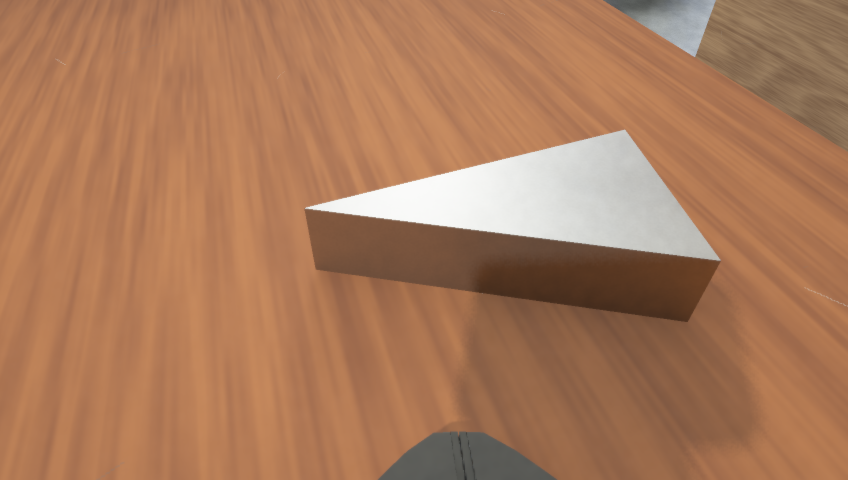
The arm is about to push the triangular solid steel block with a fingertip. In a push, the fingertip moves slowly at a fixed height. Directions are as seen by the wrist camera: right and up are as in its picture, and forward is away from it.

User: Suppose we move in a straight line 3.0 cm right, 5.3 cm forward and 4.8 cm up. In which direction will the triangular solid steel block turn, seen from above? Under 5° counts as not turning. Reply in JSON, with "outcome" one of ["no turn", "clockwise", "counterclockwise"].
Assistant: {"outcome": "no turn"}

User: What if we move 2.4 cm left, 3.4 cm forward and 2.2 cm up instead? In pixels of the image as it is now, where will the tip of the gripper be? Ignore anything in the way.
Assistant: (371, 325)
